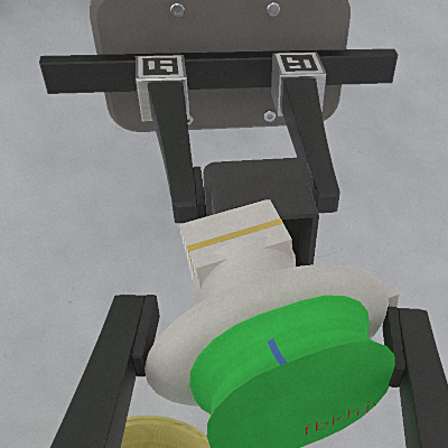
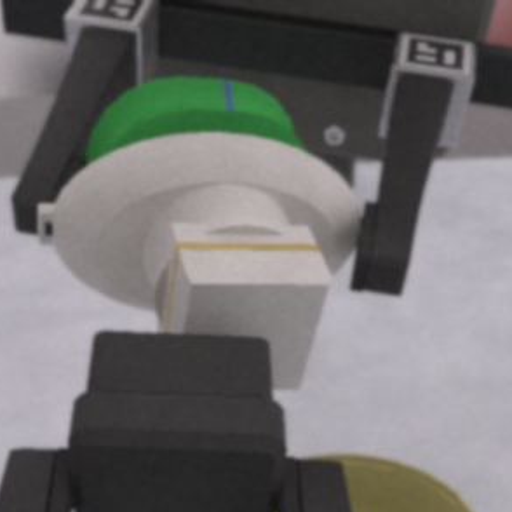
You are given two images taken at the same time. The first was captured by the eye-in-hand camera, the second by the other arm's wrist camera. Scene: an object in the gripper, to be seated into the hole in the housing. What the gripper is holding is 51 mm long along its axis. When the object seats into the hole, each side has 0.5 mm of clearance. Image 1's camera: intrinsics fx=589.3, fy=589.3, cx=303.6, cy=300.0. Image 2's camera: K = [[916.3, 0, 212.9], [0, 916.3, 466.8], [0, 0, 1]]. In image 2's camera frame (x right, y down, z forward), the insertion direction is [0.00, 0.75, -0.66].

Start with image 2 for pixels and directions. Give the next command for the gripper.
Swing the object's rear end 12° right, pivoting on its tip. Turn it 6° clockwise, as seen from its rear end. Shift the object 11 mm left and 8 mm away from the camera. Then guide it straight in.
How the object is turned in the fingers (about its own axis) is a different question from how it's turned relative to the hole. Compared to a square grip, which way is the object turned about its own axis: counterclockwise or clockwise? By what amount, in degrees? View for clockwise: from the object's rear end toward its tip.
5° counterclockwise
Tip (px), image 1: [229, 242]
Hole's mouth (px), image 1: [267, 253]
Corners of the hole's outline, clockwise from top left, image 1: [222, 224], [313, 217], [306, 279], [225, 286]
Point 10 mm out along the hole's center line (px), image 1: [273, 279]
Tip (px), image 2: [249, 340]
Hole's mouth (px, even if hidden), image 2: [179, 396]
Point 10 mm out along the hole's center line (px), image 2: [181, 355]
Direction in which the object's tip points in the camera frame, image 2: [0.20, 0.73, -0.66]
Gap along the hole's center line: 4 mm
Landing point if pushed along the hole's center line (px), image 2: [250, 357]
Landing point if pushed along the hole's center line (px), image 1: [227, 232]
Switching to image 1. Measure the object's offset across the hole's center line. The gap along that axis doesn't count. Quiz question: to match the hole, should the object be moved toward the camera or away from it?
Away from it
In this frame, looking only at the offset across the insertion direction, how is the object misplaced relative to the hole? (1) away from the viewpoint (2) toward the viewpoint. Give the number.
2
